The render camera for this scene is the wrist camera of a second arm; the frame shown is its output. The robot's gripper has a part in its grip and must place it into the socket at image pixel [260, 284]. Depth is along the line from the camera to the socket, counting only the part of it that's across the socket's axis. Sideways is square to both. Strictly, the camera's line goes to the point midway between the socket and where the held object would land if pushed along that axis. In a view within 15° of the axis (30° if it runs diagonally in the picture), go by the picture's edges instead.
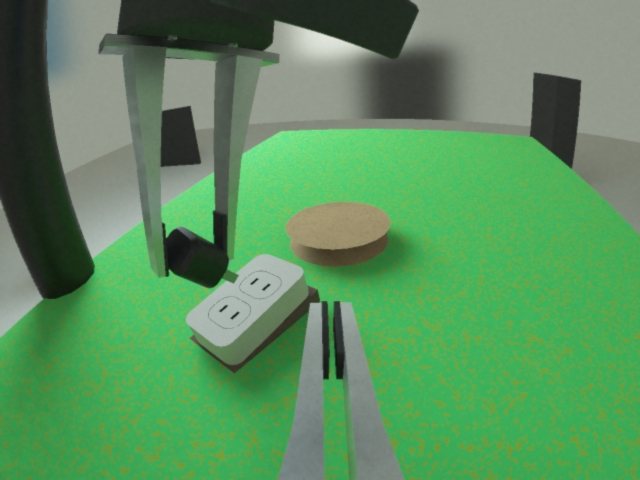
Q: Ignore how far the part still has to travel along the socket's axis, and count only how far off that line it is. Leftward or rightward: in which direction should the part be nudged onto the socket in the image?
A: Rightward
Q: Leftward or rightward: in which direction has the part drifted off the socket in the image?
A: Leftward
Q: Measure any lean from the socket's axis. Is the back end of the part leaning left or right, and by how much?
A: Left, 28°
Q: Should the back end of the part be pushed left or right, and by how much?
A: Right, 28°
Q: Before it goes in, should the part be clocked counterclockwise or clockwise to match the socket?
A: counterclockwise
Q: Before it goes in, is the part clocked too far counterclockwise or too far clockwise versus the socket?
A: clockwise
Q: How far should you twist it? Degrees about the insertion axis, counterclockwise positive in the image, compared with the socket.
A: +8
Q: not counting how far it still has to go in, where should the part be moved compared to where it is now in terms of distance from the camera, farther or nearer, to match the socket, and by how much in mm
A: farther, 17 mm
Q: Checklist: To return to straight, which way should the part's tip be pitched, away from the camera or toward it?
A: The tip should be pitched 18° toward the camera.
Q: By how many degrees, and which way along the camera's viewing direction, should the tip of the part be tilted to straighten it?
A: 18° toward the camera
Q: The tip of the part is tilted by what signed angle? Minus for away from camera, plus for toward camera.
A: -18°
